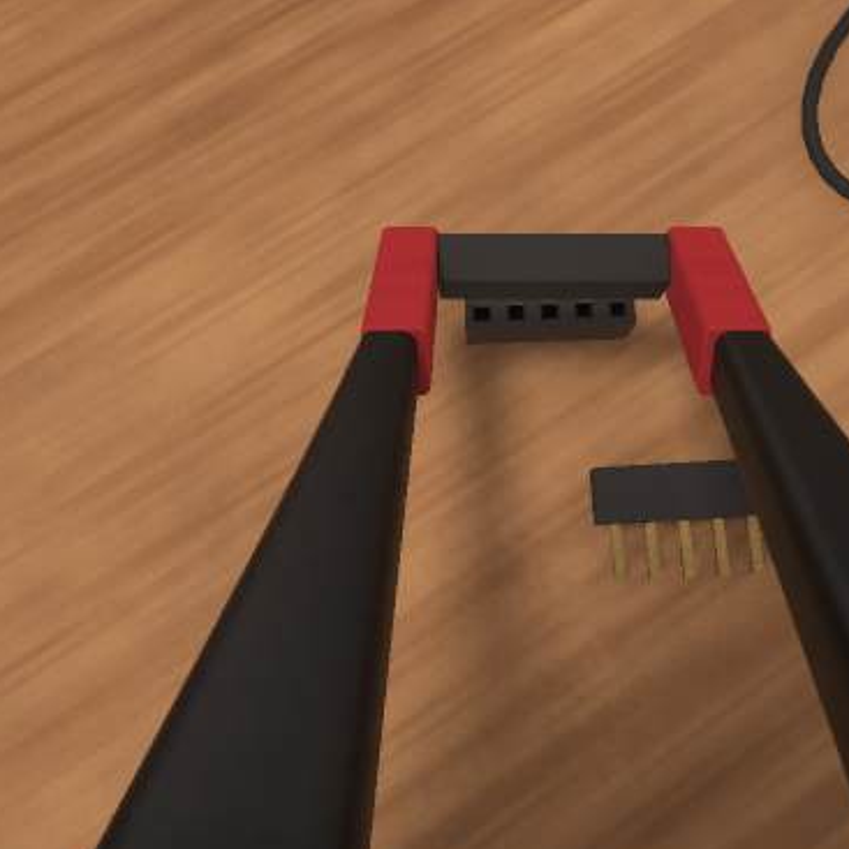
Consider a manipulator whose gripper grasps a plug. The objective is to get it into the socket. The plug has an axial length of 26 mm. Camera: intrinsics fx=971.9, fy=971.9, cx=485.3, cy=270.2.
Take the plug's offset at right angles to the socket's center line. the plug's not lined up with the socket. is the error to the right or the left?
to the left
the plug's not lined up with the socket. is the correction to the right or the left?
to the right
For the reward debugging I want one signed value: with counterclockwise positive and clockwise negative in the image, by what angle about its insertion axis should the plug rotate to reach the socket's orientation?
2°
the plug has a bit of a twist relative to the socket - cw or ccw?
cw
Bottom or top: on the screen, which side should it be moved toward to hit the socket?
top
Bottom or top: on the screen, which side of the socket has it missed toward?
bottom
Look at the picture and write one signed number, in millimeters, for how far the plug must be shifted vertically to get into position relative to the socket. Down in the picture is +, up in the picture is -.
-3.8 mm
